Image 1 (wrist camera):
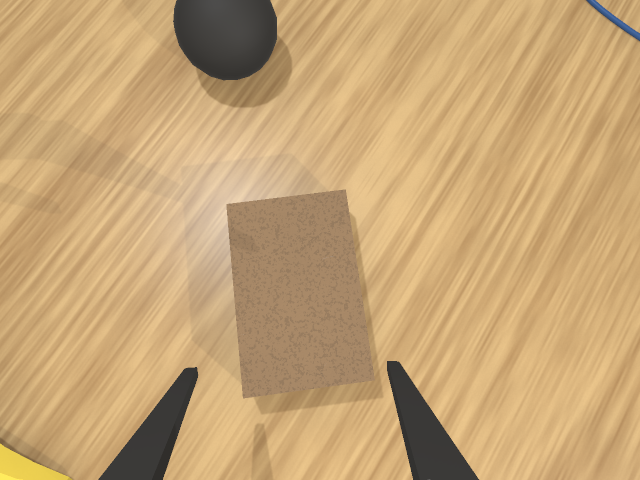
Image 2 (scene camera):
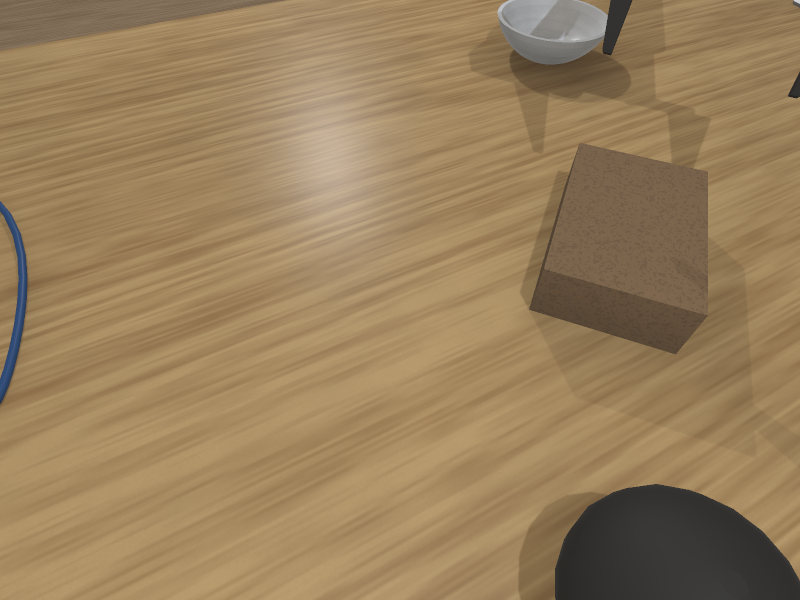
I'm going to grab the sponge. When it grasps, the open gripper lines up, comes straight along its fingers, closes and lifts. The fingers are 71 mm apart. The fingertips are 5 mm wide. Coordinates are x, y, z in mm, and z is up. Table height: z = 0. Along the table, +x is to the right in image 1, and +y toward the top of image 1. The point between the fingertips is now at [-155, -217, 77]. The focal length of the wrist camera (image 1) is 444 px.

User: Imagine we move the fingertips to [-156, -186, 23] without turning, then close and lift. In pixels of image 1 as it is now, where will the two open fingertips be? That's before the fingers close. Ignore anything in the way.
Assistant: [228, 302] and [367, 298]

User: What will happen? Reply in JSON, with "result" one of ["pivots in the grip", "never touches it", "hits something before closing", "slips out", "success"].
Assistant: {"result": "success"}

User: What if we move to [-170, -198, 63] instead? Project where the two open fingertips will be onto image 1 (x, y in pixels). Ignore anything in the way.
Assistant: [175, 321] and [346, 316]

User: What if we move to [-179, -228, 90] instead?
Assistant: [116, 406] and [325, 400]
